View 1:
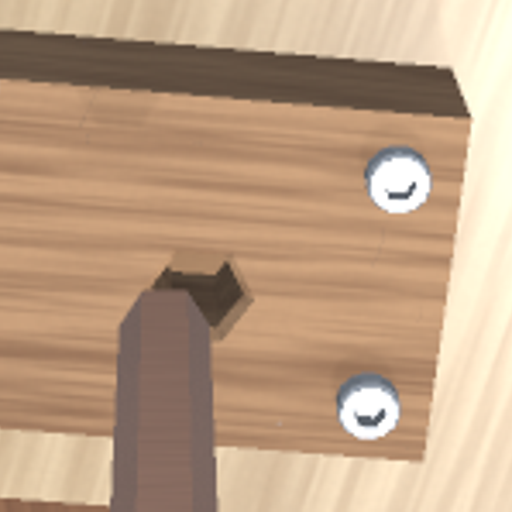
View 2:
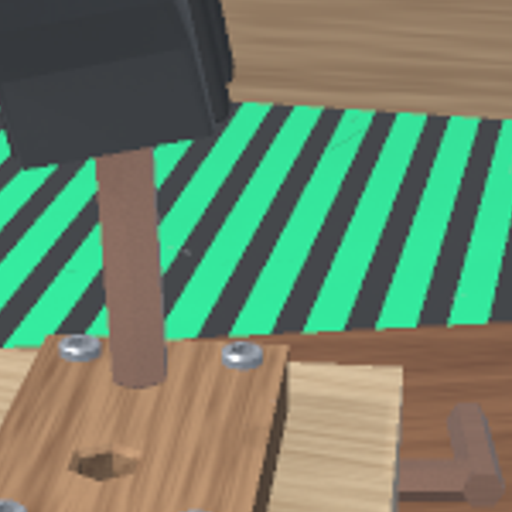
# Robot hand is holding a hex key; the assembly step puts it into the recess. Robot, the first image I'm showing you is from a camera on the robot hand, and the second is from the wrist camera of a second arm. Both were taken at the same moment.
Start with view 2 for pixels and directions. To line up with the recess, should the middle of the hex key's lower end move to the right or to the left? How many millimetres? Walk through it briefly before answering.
Tip at (140, 378), recess at (106, 461)
Gap along the axis ≈ 9.4 mm
Pushed straight in, it lands at (142, 450)
Its miss has a component of 36.9 px to the right
Scale that way ≈ 8.69 px/mm
Offset = 36.9 / 8.69 = 4.2 mm
Final answer: left, 4.2 mm

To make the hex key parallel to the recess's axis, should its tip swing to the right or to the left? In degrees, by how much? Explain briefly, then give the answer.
Tip at (140, 378)
20 mm back along its center line: (128, 212)
If it were straight, that would be at (135, 211)
The difference has a component of 6.5 px to the left
At about 9.25 px/mm, that's 6.5 / 9.25 = 0.7 mm
Its tail end leans asin(0.7 / 20) = 2° that way, so its tip points to the right
Final answer: left, 2°

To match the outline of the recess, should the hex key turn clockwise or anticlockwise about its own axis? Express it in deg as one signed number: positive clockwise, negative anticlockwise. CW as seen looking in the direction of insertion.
5

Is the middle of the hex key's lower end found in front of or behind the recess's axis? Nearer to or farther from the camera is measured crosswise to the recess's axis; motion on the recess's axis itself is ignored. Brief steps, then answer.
View 2: tip at (140, 378), recess at (106, 461)
View 1: tip at (164, 322), recess at (197, 295)
Let g be the gap along the axis, d the offset away from view 2's camera, and s the offset to the right in view 2
s ≈ 4.2 mm
In view 2 it looks 9.3 mm out along the axis: 0.88 g + 0.47 d - 0.01 s = 9.3
In view 1 it looks -2.6 mm across the axis (right is positive): -1.0 d - 0.08 s = -2.6
Solving: g = 9.4 mm, d = 2.3 mm
Final answer: behind

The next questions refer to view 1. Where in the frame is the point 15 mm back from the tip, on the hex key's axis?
(164, 468)

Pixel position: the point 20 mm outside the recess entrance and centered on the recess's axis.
(199, 467)

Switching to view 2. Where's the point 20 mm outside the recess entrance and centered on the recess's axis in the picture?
(99, 300)

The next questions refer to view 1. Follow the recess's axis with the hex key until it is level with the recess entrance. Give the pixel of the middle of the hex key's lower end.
(166, 251)
